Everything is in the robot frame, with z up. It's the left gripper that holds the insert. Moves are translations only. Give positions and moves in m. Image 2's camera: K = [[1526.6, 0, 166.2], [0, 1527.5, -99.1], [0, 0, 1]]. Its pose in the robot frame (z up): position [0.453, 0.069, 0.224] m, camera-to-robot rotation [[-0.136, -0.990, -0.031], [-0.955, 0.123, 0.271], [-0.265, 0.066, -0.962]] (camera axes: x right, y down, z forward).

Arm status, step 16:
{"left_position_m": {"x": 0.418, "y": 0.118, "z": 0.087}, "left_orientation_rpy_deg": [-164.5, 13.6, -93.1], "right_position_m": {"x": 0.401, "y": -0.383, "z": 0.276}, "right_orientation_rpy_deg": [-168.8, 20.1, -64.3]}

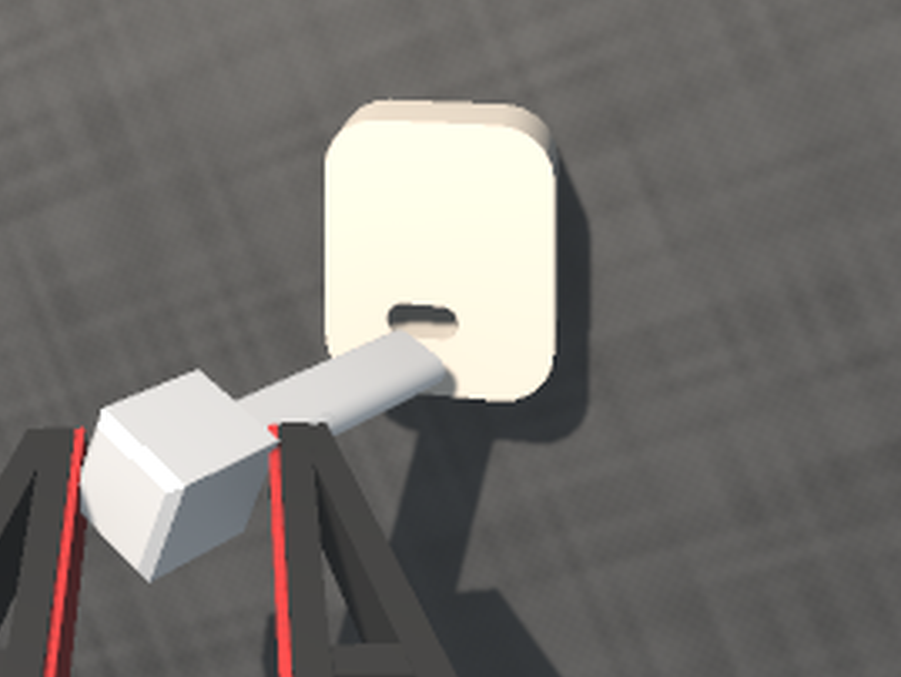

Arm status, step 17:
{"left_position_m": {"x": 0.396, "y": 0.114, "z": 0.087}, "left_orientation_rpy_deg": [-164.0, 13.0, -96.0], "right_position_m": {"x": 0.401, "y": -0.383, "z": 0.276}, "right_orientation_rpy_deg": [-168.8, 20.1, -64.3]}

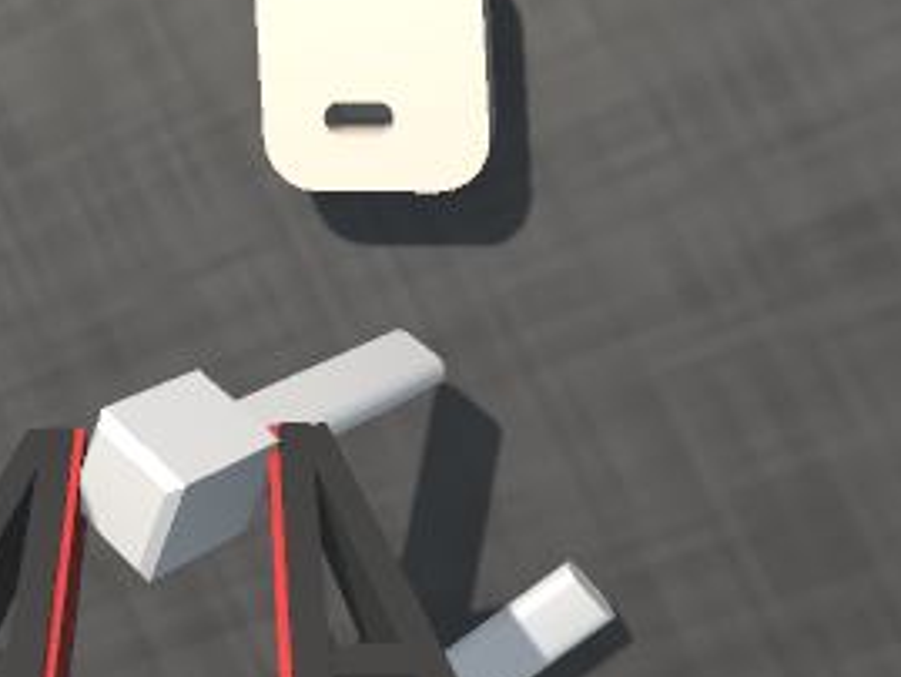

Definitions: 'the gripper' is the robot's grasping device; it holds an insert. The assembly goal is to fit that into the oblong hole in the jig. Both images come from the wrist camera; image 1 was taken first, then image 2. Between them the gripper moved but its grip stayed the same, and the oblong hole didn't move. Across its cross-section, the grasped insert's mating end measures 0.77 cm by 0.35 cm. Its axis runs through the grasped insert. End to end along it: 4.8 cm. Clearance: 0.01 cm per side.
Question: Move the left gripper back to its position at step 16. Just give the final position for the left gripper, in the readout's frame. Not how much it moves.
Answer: {"x": 0.418, "y": 0.118, "z": 0.087}
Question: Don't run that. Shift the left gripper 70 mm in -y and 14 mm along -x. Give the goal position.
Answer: {"x": 0.382, "y": 0.044, "z": 0.087}
